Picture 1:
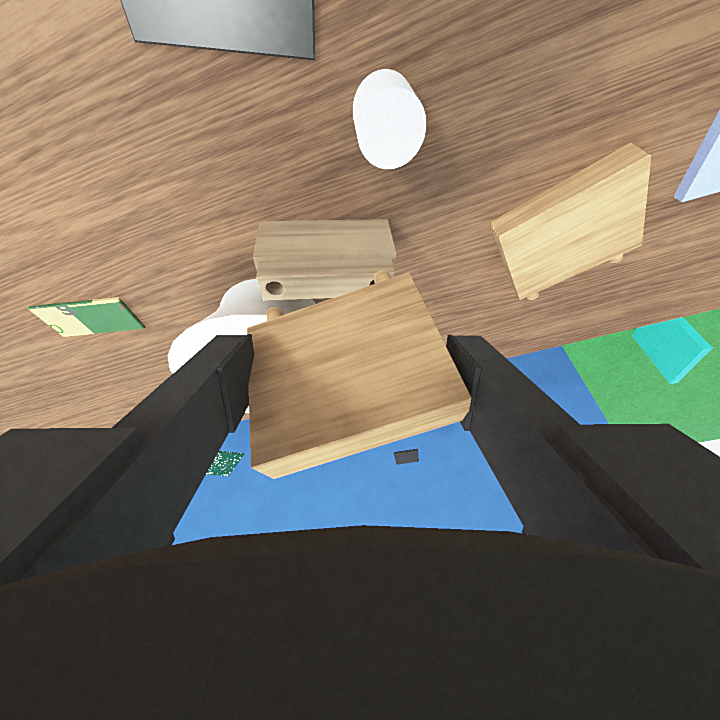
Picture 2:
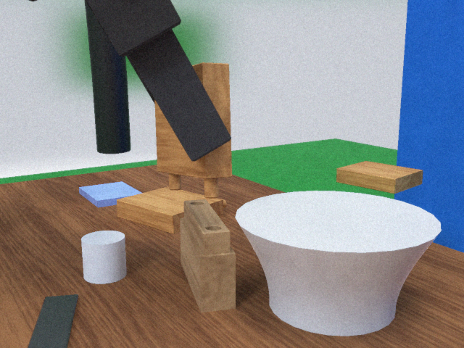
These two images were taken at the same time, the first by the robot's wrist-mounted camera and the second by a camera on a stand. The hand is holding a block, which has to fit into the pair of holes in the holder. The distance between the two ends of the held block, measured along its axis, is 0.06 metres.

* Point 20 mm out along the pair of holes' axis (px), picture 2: [204, 175]
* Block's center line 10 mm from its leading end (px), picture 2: [191, 173]
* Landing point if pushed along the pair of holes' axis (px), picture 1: [326, 275]
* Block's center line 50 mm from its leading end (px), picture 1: [356, 411]
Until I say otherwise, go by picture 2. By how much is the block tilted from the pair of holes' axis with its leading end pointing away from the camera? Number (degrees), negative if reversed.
-8
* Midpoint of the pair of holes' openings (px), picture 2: [204, 214]
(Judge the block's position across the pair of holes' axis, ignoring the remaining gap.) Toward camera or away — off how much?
1.0 mm toward the camera.
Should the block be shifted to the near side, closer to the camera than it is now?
No
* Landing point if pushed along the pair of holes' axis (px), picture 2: [192, 215]
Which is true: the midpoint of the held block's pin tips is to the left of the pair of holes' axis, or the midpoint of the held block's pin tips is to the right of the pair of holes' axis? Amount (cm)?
Left, 0.61 cm
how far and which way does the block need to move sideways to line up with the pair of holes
6.1 mm right
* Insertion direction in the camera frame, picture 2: [0.00, 0.98, 0.22]
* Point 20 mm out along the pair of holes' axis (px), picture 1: [328, 322]
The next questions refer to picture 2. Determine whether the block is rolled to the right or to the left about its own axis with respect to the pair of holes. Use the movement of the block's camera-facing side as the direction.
Right
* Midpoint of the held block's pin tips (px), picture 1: [327, 294]
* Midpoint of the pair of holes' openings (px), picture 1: [327, 287]
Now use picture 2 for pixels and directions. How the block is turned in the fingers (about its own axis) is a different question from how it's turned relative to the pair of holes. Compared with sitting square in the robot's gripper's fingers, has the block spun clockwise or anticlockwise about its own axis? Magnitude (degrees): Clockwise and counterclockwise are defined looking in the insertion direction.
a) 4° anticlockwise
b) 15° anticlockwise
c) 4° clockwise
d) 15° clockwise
b
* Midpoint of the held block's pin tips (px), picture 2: [192, 193]
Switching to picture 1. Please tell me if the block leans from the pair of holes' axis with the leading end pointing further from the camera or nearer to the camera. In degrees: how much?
0°
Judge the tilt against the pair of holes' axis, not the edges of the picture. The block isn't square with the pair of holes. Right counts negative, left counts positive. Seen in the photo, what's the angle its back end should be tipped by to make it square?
8°
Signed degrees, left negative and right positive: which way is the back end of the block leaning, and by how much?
+8°
